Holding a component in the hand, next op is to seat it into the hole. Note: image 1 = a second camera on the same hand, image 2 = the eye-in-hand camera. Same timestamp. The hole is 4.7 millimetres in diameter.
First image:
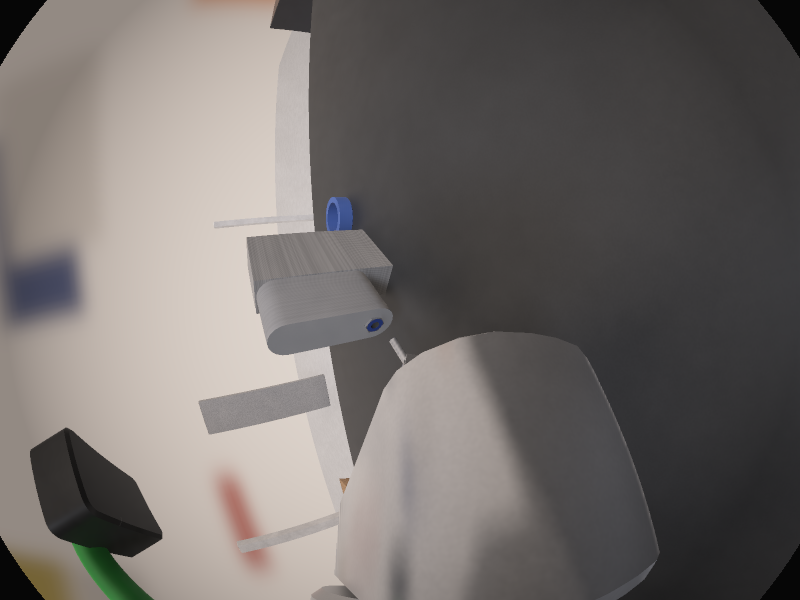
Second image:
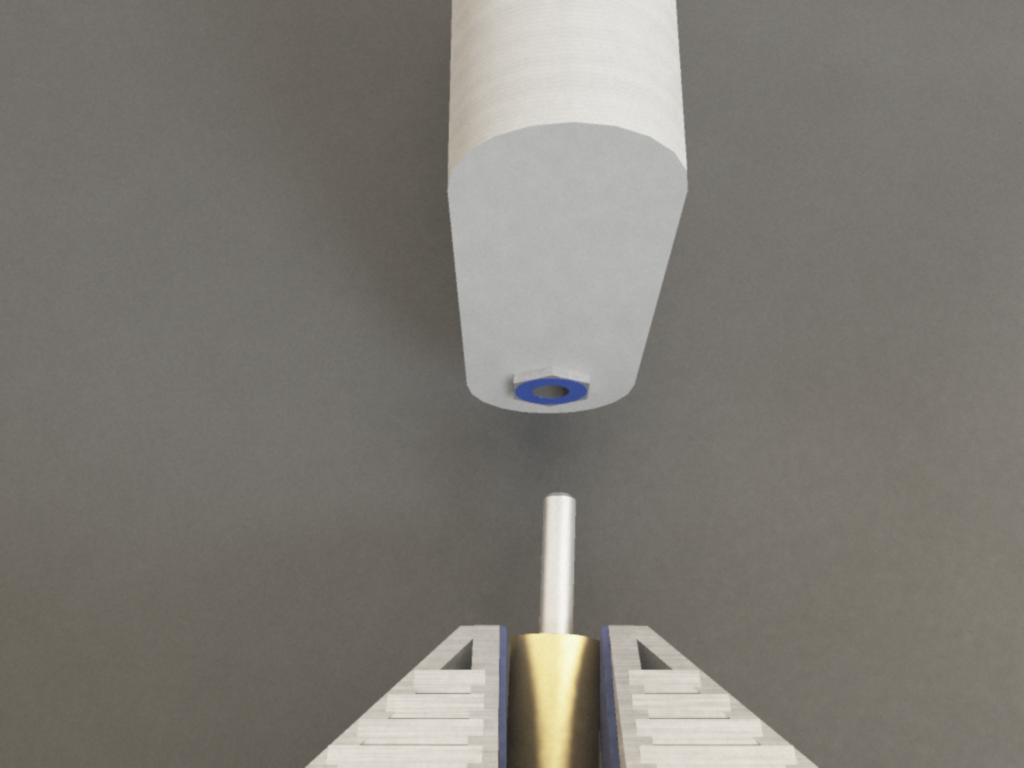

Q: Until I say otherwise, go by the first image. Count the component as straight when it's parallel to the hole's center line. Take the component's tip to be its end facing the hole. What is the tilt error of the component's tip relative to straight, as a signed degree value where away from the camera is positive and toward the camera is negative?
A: -2°
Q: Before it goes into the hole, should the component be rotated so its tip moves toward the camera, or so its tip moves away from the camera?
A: It should be rotated so its tip moves away from the camera.
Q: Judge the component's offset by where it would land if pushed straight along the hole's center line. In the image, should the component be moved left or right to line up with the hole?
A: Left
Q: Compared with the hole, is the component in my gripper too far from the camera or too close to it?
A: It's too far from the camera.
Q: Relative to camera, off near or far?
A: Far
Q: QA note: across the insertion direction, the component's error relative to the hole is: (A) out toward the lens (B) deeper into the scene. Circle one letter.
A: B
